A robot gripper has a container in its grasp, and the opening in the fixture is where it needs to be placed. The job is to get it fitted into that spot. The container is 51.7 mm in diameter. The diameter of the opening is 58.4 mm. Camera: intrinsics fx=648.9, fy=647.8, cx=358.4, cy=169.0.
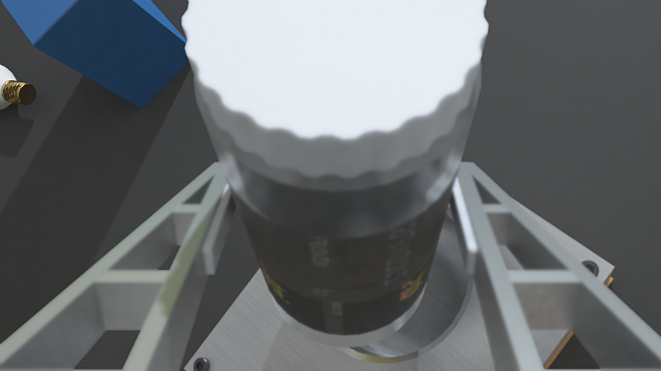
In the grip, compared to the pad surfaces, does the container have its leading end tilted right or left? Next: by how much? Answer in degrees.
0 degrees
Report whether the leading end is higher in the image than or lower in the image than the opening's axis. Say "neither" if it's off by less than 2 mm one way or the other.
lower
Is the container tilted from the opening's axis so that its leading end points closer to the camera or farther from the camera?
farther
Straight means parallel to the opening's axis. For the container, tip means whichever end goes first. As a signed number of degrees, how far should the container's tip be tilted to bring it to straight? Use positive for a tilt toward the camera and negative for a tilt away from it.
+11°
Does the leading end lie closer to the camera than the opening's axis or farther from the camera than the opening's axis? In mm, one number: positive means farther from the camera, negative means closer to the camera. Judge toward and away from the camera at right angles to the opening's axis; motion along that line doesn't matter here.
7
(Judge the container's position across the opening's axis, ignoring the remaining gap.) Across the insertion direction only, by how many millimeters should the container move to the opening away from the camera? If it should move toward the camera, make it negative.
-7 mm
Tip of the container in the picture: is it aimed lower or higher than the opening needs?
lower
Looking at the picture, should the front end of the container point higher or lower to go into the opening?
higher
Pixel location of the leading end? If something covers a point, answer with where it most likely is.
(347, 269)
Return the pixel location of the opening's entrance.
(383, 269)
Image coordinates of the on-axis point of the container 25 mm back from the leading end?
(345, 239)
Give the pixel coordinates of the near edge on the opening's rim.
(462, 302)
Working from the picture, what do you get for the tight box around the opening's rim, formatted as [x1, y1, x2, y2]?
[305, 187, 468, 357]
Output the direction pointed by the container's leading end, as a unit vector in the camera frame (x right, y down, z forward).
[0.00, 0.48, 0.88]
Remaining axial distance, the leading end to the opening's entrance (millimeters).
16 mm
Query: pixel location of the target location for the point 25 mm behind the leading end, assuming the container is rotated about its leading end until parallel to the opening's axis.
(319, 258)
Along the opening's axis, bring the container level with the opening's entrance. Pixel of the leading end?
(361, 274)
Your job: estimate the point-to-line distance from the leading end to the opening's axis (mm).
8
